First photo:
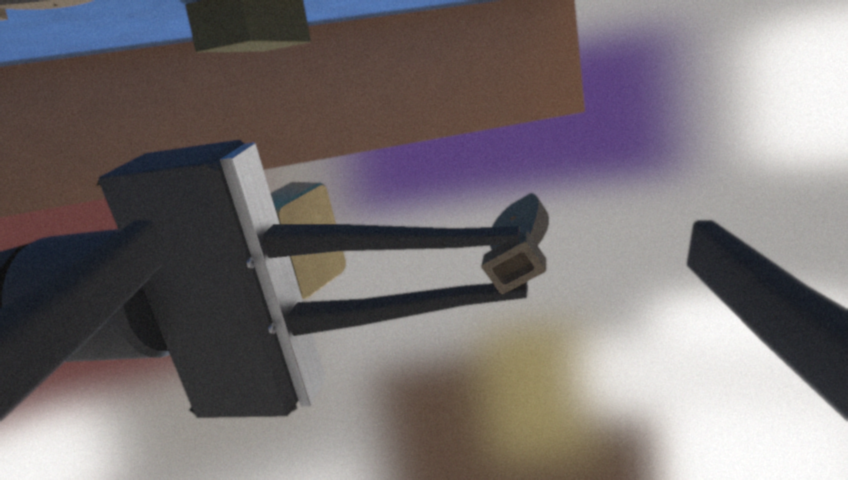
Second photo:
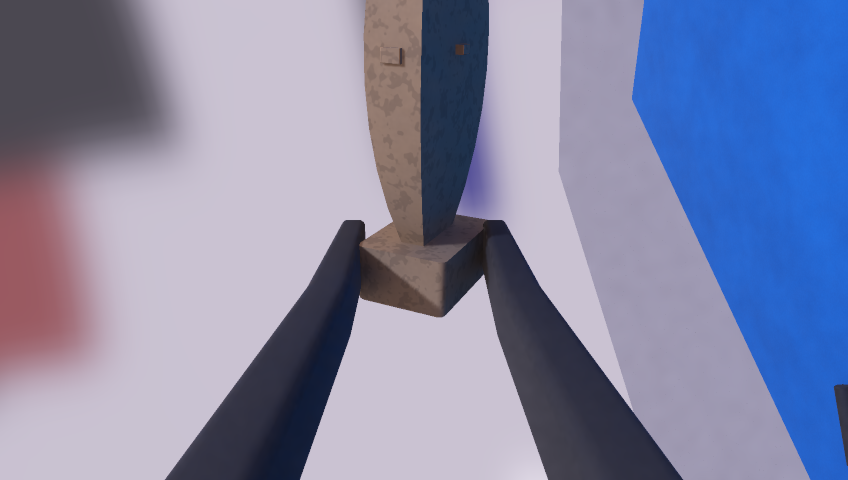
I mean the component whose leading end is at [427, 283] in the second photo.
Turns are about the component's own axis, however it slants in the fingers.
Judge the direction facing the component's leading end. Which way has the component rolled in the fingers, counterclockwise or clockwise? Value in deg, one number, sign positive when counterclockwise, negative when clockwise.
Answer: 25
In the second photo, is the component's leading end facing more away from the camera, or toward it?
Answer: Away
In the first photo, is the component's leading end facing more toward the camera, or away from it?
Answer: Toward
